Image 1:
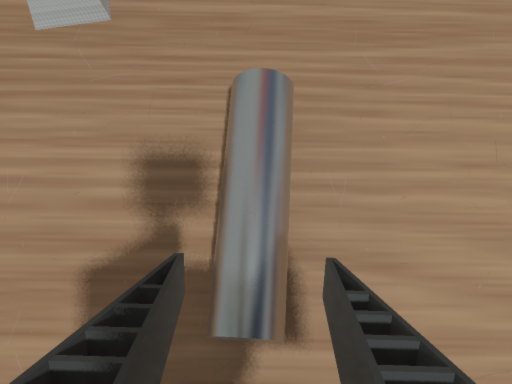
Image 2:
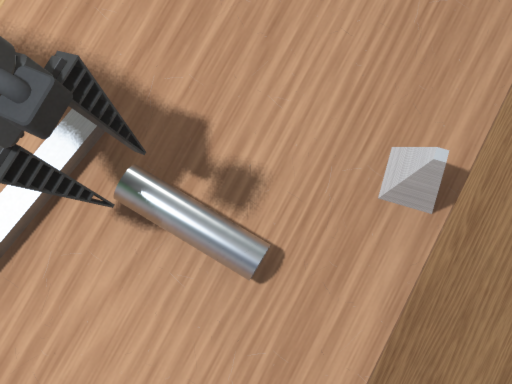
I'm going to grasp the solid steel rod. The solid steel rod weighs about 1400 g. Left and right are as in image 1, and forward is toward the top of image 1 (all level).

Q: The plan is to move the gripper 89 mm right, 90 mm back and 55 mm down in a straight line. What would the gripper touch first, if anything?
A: Nothing
